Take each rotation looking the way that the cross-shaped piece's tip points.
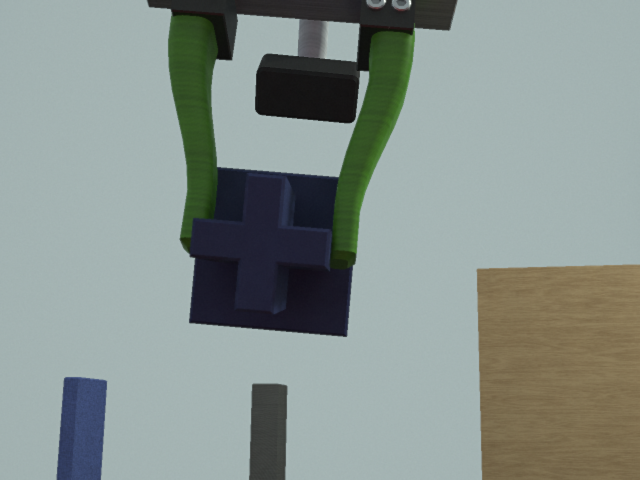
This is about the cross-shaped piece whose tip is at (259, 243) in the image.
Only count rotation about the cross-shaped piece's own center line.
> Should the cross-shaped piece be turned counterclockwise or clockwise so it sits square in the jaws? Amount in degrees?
0.0 degrees
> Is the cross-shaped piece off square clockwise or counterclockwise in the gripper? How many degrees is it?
0.0 degrees
